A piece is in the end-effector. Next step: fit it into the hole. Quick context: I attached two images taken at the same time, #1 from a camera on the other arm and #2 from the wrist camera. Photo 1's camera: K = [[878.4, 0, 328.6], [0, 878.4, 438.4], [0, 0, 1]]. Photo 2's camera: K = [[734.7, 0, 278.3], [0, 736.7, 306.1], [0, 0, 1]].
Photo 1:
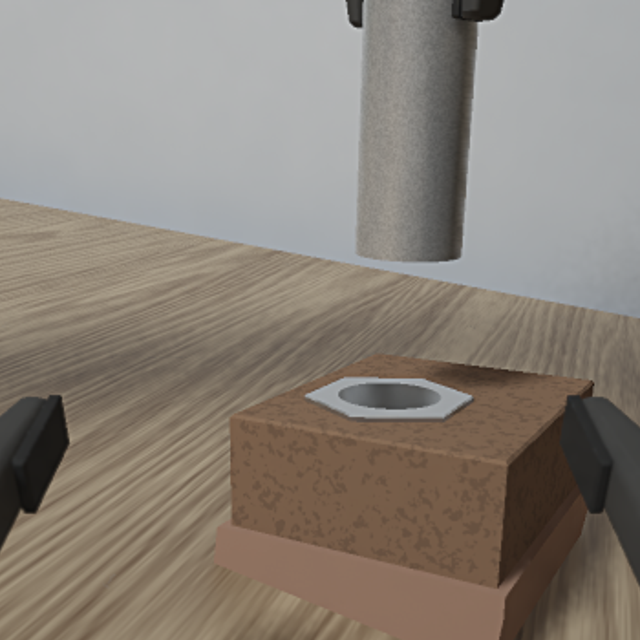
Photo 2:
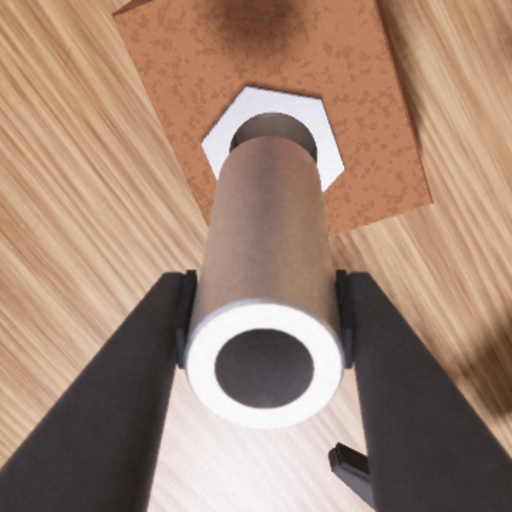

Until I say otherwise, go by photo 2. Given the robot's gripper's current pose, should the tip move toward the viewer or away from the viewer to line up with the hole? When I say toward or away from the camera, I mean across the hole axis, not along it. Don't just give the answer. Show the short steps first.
Photo 2: tip at (269, 186), hole at (273, 156)
Photo 1: tip at (408, 254), hole at (389, 395)
Let g be the gap along the axis, d the offset away from photo 2's camera, and s the offset to the right in photo 2
s ≈ -0.1 mm
In photo 2 it looks 7.6 mm out along the axis: 0.32 g + 0.95 d = 7.6
In photo 1 it looks 35.5 mm out along the axis: 0.97 g - 0.16 d - 0.2 s = 35.5
Solving: g = 35.9 mm, d = -4.1 mm
=> Away
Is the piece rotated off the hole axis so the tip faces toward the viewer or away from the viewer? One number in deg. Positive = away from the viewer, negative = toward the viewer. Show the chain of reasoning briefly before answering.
If it were straight, the piece would be seen about 21° from end-on
It's seen about 22° from end-on
Its rear end leans 22 - 21 = 1° away from the viewer, so its tip points toward the viewer
=> -1
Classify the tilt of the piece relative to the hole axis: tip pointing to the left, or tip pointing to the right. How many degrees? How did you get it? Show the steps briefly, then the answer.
Tip at (269, 186)
50 mm back along its center line: (266, 282)
If it were straight, that would be at (258, 278)
The difference has a component of 8.6 px to the right
At about 5.04 px/mm, that's 8.6 / 5.04 = 1.7 mm
Its rear end leans asin(1.7 / 50) = 2° that way, so its tip points to the left
=> 2 degrees left
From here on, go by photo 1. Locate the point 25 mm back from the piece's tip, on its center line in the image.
(413, 149)
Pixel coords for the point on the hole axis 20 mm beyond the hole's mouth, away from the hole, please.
(392, 319)
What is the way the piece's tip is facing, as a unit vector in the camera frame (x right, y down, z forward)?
[-0.02, 0.94, 0.34]
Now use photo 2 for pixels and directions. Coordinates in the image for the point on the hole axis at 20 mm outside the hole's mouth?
(270, 180)
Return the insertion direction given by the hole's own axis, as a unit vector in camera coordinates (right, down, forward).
[0.03, -0.50, 0.86]
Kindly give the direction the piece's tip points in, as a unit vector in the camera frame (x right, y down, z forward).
[0.00, -0.52, 0.85]
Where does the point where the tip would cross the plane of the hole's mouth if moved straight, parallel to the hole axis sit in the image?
(274, 143)
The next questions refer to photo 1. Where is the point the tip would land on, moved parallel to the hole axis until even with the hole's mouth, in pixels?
(401, 393)
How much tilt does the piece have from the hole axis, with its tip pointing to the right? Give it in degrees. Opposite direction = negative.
0
